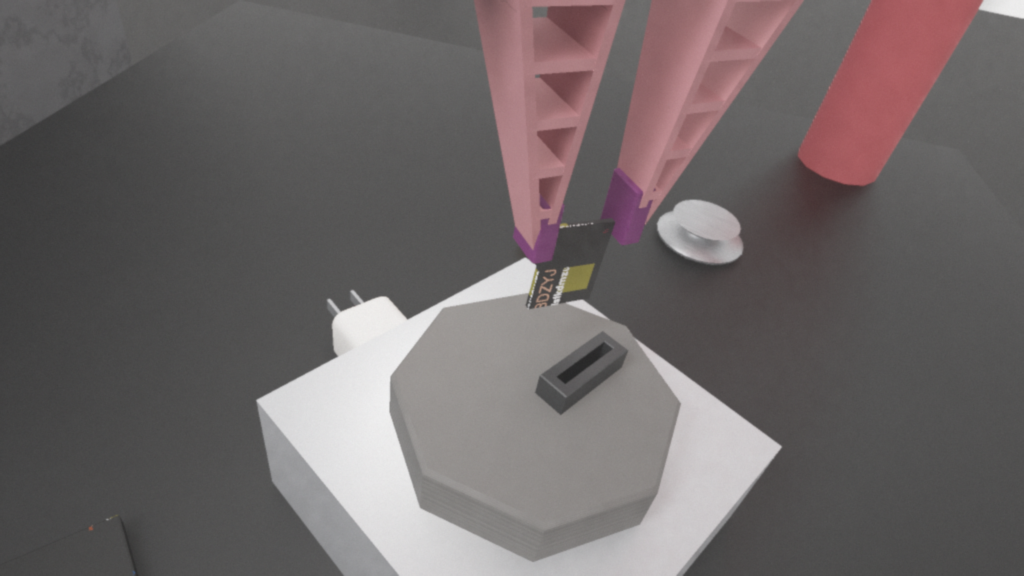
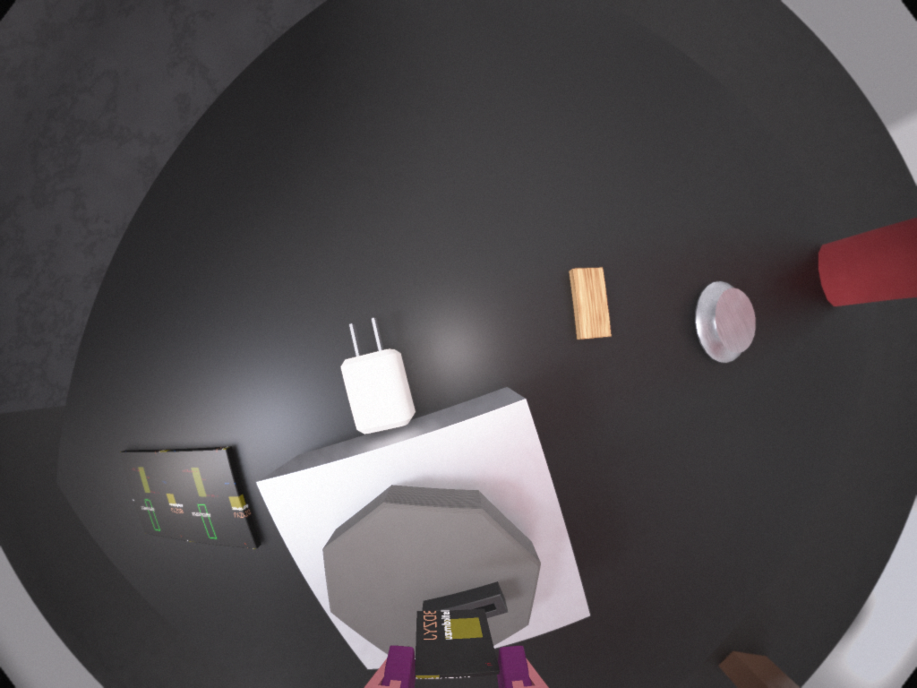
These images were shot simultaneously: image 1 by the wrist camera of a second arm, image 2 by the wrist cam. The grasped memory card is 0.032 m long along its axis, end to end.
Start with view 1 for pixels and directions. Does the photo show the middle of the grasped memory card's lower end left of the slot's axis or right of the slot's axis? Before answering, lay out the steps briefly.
Leading end at (557, 302), slot at (585, 361)
Gap along the axis ≈ 15.1 mm
Pushed straight in, it lands at (549, 333)
Its miss has a component of 42.6 px left
Scale that way ≈ 2.91 px/mm
Offset = 42.6 / 2.91 = 14.6 mm
So: Left
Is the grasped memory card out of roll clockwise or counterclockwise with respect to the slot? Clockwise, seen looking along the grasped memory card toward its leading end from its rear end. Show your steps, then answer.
Across its leading end, its midline runs from (526, 307) to (587, 297)
Matched to the slot, that would run from (534, 315) to (580, 290)
So it's rolled about 19° clockwise
So: Clockwise
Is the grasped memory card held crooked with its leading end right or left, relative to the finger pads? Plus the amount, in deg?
Left, 4°
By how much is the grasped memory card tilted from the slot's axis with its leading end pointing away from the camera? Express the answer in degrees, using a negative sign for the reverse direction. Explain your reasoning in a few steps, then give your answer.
If it were straight, the grasped memory card would be seen about 49° from end-on
It's seen about 52° from end-on
Its rear end leans 52 - 49 = 3° away from the camera, so its leading end points toward the camera
So: -3
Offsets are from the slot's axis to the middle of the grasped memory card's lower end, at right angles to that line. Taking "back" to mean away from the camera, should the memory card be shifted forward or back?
forward
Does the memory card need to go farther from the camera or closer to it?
Closer to the camera, by 8.0 mm.
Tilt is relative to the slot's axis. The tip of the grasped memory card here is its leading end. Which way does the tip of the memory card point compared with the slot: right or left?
Left
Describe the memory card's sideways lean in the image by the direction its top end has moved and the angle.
Right, 2°
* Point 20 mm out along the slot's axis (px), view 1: (599, 320)
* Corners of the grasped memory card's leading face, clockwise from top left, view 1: (525, 305), (585, 295), (589, 299), (528, 310)
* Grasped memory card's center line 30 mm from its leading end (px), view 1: (580, 228)
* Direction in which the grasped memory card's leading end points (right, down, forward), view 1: [-0.19, 0.77, 0.61]
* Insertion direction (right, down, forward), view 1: [-0.14, 0.74, 0.66]
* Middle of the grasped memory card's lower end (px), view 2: (450, 612)
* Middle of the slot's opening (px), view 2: (465, 614)
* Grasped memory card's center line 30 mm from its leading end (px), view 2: (457, 671)
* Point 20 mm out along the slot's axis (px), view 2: (466, 647)
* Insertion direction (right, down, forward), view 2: [-0.02, 0.02, 1.00]
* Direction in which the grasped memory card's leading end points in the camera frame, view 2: [-0.08, 0.05, 1.00]
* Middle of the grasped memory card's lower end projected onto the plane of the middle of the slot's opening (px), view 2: (450, 588)
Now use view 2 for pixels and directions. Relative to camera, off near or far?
Near
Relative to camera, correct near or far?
Far
